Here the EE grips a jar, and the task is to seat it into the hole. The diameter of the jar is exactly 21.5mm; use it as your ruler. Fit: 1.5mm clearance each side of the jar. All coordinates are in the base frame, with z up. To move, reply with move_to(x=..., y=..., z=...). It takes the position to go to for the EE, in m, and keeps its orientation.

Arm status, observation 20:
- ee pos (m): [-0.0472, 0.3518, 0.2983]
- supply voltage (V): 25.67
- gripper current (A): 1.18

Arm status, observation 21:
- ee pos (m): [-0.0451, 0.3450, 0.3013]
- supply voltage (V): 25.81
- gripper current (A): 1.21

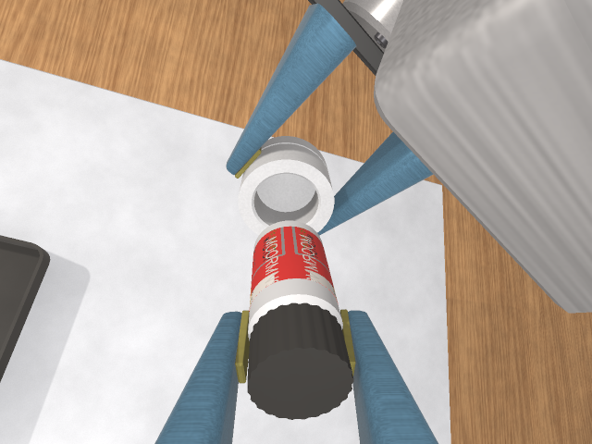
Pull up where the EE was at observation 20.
[-0.0472, 0.3518, 0.2983]
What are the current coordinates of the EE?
[-0.0451, 0.3450, 0.3013]
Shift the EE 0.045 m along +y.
move_to(x=-0.0451, y=0.3900, z=0.3013)
